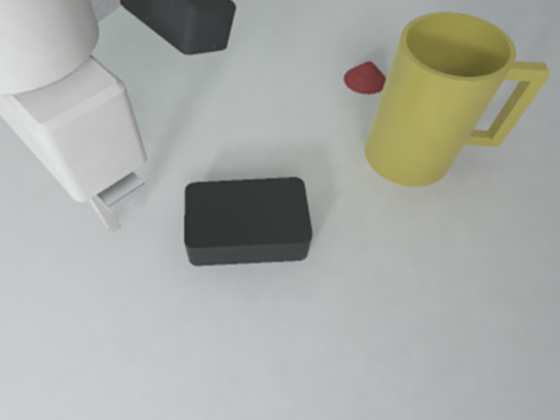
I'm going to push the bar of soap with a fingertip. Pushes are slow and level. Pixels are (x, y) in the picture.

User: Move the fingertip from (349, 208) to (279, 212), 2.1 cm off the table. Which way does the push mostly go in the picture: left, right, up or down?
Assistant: left

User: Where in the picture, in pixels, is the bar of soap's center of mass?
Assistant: (246, 221)

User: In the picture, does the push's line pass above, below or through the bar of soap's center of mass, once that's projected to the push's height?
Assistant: Through it

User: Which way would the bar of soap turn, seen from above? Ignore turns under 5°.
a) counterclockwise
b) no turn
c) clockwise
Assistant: b
